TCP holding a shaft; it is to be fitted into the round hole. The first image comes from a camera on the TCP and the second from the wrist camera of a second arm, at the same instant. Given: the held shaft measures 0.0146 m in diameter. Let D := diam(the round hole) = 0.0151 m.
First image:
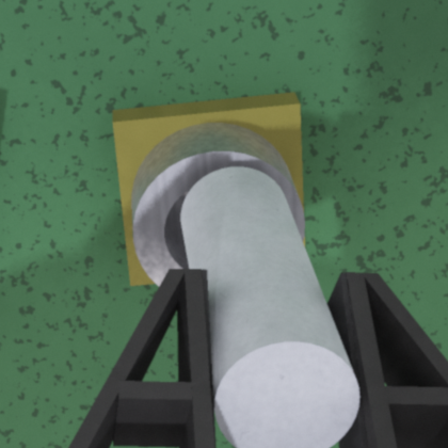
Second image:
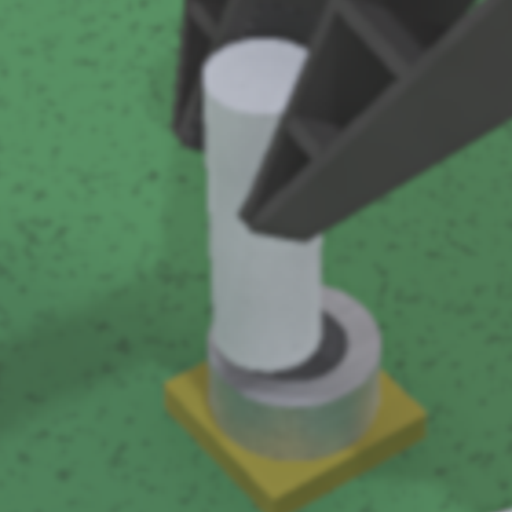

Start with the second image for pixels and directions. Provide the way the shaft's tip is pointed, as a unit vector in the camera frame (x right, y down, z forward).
[-0.02, 0.66, 0.75]
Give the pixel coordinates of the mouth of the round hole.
(294, 342)
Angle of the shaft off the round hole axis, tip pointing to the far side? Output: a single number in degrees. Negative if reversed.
-2
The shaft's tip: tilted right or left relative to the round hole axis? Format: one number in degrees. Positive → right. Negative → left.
0
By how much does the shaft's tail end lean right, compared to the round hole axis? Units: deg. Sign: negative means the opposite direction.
0
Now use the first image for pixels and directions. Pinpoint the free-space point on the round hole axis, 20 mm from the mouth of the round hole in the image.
(232, 301)
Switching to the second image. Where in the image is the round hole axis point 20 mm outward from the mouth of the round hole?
(293, 236)
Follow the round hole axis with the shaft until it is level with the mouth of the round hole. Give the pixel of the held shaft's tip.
(267, 343)
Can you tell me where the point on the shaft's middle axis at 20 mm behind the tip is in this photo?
(265, 223)
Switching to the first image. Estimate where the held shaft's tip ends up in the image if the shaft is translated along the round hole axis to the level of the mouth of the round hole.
(232, 209)
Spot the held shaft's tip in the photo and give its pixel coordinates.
(234, 215)
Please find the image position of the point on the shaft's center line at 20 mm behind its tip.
(254, 287)
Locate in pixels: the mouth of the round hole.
(218, 231)
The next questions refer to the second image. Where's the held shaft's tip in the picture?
(267, 333)
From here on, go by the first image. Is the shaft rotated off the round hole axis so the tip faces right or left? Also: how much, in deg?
1 degree left
